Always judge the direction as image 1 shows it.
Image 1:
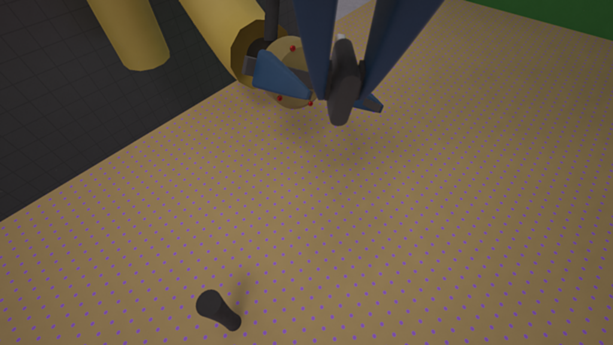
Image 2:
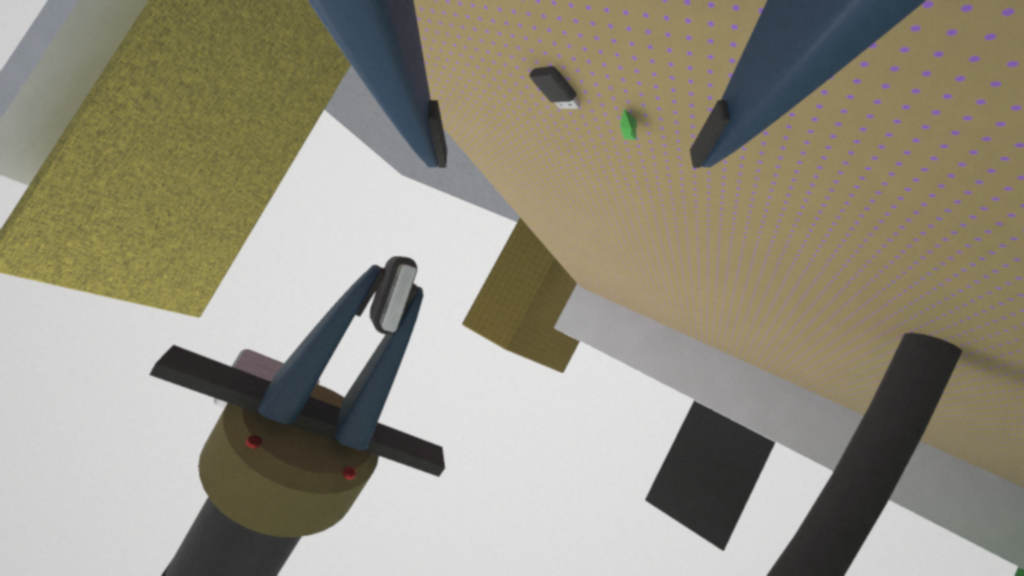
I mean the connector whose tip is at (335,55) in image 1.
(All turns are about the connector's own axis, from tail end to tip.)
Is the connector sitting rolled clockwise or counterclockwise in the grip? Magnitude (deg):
9° clockwise
